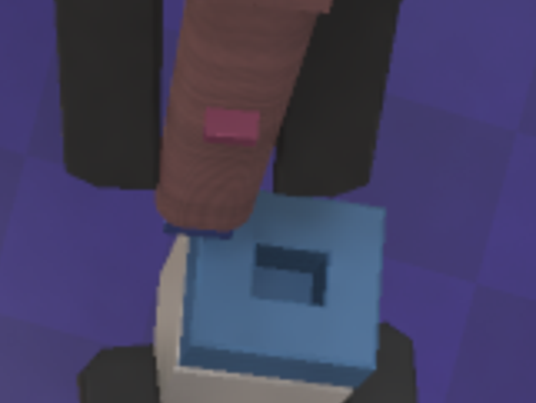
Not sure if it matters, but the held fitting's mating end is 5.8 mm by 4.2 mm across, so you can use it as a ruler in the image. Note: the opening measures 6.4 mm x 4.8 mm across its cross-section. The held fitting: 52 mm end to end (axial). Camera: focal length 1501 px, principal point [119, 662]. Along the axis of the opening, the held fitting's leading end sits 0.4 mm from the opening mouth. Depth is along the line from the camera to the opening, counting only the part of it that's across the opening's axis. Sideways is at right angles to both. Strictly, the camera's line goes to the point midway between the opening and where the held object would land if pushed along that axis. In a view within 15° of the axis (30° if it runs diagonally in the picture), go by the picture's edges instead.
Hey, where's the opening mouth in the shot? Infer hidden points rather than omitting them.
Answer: [290, 273]

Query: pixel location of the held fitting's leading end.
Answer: [198, 214]

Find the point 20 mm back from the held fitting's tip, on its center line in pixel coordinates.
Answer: [227, 100]

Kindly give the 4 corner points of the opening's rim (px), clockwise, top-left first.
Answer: [256, 242], [328, 252], [325, 305], [252, 295]

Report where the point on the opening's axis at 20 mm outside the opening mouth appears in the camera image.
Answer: [361, 172]

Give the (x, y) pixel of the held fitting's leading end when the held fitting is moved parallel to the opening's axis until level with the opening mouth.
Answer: [197, 216]

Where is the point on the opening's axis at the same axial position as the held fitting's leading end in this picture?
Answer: [291, 272]

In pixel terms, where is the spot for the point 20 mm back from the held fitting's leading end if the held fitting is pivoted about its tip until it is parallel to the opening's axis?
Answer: [252, 101]

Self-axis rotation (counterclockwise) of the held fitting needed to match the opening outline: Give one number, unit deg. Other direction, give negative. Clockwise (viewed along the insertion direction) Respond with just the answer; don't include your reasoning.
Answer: 0

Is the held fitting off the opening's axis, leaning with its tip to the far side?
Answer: yes

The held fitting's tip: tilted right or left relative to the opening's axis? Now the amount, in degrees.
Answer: 5° right

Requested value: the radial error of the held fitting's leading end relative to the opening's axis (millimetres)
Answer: 9.3
